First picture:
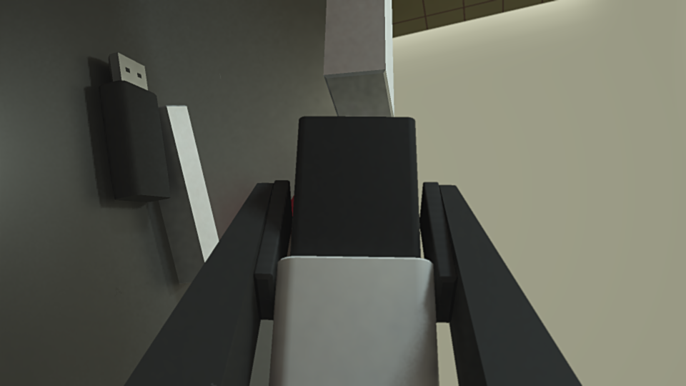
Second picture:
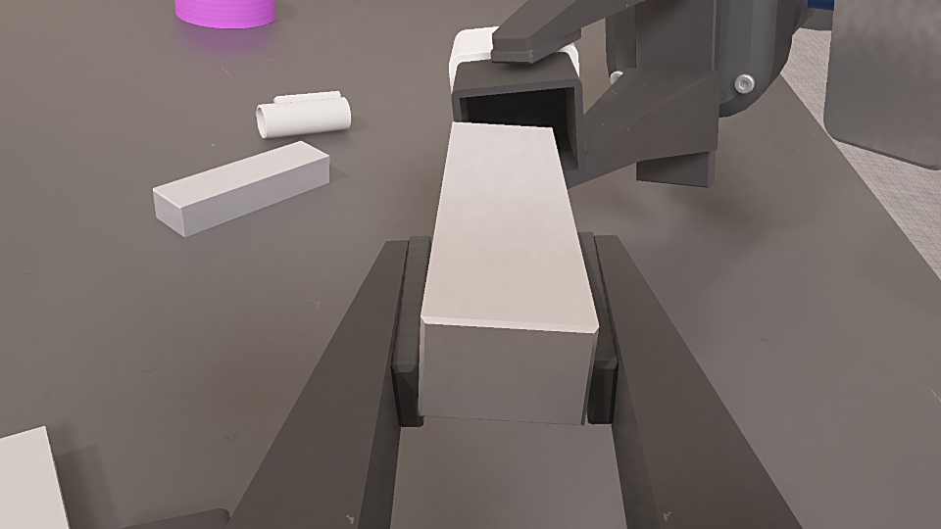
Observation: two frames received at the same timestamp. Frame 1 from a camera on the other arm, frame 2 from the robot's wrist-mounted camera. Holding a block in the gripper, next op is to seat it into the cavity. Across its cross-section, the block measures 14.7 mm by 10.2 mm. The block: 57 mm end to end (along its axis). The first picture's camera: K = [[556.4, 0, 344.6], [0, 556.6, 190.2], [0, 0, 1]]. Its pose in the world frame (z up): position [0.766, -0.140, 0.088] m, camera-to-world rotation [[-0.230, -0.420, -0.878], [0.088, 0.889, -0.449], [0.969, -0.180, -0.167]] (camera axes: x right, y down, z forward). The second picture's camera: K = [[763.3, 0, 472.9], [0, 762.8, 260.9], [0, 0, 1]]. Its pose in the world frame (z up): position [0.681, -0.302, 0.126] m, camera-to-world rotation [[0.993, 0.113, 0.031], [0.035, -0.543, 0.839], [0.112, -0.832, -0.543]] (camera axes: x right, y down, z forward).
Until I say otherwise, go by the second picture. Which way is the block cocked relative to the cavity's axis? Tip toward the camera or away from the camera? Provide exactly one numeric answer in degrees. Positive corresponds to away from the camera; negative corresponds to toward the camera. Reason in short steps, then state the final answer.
If it were straight, the block would be seen about 19° from end-on
It's seen about 19° from end-on
Its back end leans 19 - 19 = 0°
Final answer: 0
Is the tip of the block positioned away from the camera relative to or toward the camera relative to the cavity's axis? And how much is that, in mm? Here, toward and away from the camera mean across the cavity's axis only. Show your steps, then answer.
The second picture: tip at (499, 157), cavity at (519, 134)
The first picture: tip at (360, 100), cavity at (356, 153)
Let g be the gap along the axis, d the offset away from the second picture's camera, and s the offset to the right in the second picture
s ≈ -3.4 mm
In the second picture it looks 3.0 mm out along the axis: 0.3 g + 0.95 d + 0.04 s = 3.0
In the first picture it looks 9.2 mm out along the axis: 0.87 g - 0.01 d + 0.49 s = 9.2
Solving: g = 12.5 mm, d = -0.6 mm
Final answer: toward, 0.6 mm
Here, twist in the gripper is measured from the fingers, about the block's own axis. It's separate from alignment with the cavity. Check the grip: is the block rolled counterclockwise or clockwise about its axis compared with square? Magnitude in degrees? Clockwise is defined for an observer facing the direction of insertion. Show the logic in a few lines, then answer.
Across its tip, its midline runs from (453, 154) to (545, 159)
Square in the fingers, that would run from (453, 158) to (545, 155)
So it's rolled about 5° clockwise
Final answer: clockwise, 5°
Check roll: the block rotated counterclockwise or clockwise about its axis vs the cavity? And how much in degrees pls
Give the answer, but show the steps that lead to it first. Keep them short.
Across its tip, its midline runs from (453, 154) to (545, 159)
Matched to the cavity, that would run from (454, 161) to (545, 152)
So it's rolled about 9° clockwise
Final answer: clockwise, 9°
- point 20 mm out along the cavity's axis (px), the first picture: (357, 52)
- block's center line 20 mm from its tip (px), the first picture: (361, 11)
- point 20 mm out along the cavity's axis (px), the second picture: (524, 176)
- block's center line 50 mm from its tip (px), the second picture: (504, 334)
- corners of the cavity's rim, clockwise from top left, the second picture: (459, 97), (574, 86), (578, 169), (468, 179)
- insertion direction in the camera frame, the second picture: [0.02, -0.45, 0.89]
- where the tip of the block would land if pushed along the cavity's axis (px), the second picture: (499, 132)
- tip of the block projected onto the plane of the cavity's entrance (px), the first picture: (360, 163)
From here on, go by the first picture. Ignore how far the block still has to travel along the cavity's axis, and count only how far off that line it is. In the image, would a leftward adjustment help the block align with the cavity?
Yes
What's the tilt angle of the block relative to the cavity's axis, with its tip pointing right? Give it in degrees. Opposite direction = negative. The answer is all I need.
0
